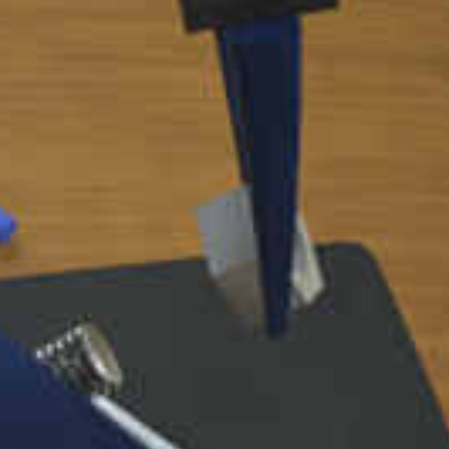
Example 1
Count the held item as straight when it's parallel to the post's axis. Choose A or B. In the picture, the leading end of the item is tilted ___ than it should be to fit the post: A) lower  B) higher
B
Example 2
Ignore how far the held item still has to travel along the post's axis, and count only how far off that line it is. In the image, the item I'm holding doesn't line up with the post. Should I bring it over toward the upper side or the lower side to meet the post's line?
lower
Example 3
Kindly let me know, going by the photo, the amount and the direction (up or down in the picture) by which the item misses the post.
Up, 3.8 mm
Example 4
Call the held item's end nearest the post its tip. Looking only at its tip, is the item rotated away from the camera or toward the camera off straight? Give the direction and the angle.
Away from the camera, 14°
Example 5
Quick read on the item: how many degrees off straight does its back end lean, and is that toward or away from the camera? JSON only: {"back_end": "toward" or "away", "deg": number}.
{"back_end": "toward", "deg": 14}
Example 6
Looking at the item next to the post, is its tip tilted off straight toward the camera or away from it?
Its tip is tilted off away from the camera.
